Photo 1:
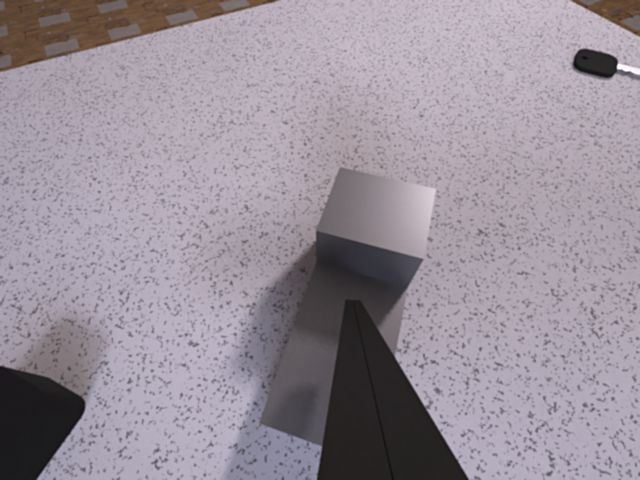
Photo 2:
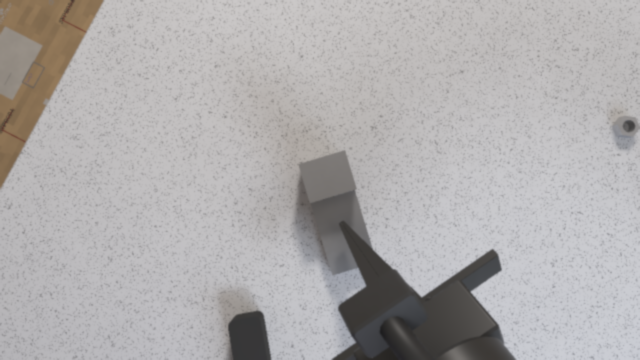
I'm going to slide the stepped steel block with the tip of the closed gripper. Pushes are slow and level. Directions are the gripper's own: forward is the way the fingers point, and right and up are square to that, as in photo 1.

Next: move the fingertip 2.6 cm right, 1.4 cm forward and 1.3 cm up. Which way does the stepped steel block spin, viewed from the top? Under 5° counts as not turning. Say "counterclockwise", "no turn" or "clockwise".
counterclockwise

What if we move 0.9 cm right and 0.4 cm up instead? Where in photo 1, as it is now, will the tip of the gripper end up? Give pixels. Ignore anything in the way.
(380, 301)

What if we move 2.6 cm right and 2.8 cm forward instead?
(411, 279)
